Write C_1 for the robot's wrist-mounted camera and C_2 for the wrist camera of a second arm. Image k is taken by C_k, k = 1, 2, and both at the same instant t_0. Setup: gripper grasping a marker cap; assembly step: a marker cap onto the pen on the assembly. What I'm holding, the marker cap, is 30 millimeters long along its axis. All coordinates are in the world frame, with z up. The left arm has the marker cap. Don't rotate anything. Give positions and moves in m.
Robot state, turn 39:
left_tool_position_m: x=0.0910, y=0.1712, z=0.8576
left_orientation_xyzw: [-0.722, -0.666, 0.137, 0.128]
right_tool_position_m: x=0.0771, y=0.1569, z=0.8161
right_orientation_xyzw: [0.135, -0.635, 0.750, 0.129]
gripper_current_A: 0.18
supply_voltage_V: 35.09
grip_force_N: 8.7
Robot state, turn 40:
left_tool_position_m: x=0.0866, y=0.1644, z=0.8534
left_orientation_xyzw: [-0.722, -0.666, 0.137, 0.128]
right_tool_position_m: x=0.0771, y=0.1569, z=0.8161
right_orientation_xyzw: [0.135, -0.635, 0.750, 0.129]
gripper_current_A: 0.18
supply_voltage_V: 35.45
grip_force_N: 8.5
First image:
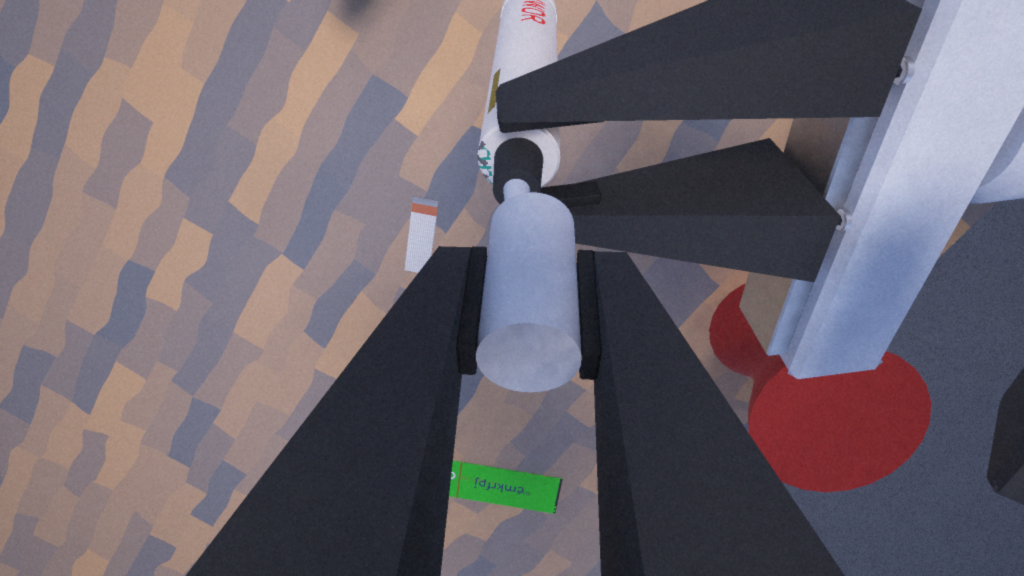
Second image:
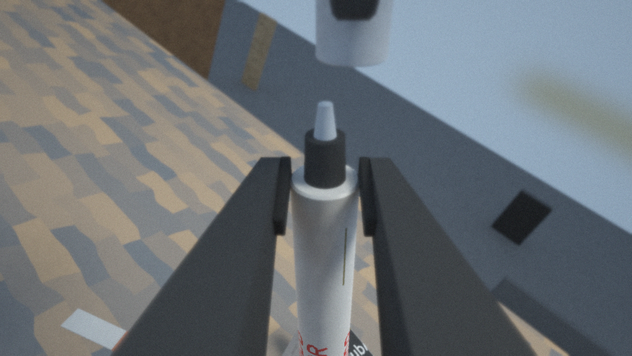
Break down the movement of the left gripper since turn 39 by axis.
x=-0.0044, y=-0.0068, z=-0.0042
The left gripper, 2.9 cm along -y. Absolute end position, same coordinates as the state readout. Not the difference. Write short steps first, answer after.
Now at x=0.0866, y=0.1644, z=0.8534
Move by x=0.0000, y=-0.0290, z=0.0000
x: 0.0866 + 0.0000 = 0.0866
y: 0.1644 - 0.0290 = 0.1354
z: 0.8534 + 0.0000 = 0.8534
Answer: x=0.0866, y=0.1354, z=0.8534
